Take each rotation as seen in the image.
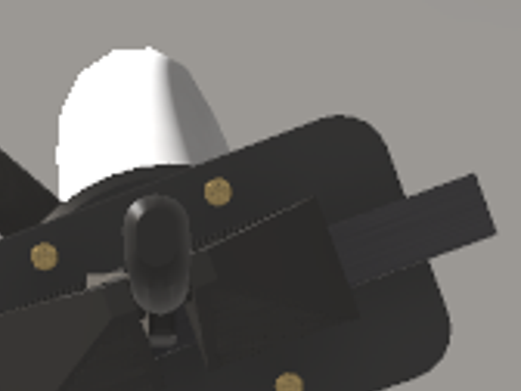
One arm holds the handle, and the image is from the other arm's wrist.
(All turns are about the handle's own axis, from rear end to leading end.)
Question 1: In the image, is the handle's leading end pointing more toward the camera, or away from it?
Toward
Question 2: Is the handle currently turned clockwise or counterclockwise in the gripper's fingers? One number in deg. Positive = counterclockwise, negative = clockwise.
-17
